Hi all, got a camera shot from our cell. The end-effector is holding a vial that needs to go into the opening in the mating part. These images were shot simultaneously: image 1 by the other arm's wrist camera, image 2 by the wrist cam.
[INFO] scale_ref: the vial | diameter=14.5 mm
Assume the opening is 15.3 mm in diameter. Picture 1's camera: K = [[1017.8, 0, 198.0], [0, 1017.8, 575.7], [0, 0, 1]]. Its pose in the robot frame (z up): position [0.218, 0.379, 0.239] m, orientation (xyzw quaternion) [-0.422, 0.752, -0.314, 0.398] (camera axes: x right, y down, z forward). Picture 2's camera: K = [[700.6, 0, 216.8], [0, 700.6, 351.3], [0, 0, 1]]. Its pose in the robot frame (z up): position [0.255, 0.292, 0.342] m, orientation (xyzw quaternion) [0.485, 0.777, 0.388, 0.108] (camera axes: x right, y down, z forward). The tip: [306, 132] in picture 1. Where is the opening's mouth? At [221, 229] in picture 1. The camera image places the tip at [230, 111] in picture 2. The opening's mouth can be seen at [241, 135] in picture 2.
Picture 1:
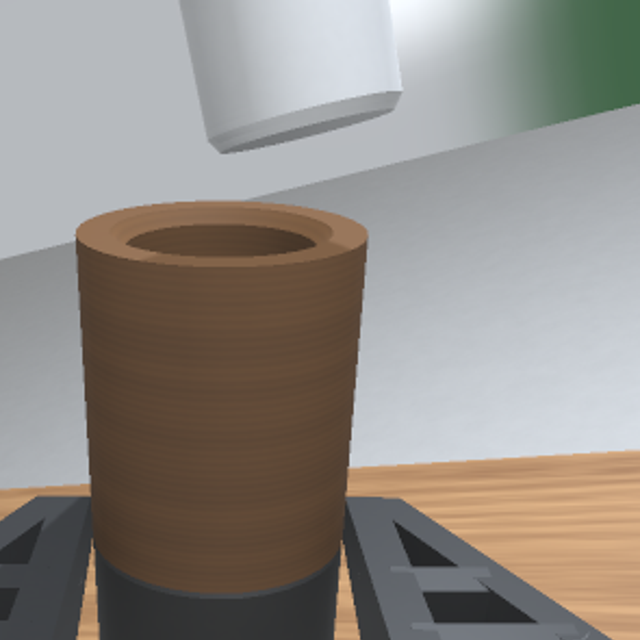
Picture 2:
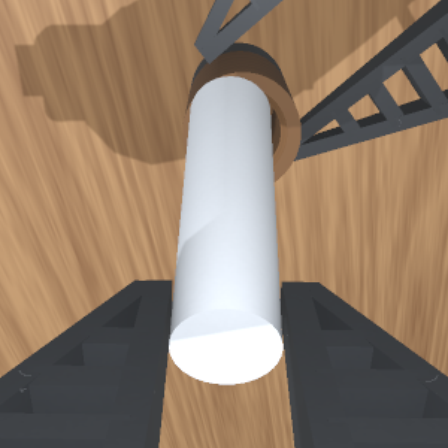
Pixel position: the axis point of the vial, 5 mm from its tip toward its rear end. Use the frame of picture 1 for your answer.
[293, 58]
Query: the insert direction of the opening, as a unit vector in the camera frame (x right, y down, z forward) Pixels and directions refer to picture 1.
[0.00, 0.86, 0.52]
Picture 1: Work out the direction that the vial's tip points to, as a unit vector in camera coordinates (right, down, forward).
[0.22, 0.92, 0.31]
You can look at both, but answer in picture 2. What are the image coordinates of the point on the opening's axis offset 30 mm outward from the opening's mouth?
[246, 182]
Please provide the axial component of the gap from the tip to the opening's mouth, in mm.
7.4 mm
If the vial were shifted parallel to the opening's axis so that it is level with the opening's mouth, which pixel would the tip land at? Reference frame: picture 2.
[230, 103]
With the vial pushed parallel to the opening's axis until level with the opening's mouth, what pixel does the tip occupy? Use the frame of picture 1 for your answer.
[300, 235]
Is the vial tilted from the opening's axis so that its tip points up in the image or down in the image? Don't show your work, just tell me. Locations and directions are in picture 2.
Up
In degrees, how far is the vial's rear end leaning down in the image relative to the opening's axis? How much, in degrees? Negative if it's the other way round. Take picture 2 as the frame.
18
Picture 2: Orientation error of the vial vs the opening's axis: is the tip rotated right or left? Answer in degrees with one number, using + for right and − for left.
1
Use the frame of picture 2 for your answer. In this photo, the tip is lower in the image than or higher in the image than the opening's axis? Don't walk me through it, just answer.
Higher
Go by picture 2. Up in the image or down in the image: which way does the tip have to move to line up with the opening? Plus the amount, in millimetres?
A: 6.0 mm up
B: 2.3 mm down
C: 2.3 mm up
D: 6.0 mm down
D
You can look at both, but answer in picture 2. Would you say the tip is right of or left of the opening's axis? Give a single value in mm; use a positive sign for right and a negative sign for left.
-2.4
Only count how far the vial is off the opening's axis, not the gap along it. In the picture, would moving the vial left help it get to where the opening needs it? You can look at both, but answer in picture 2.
No
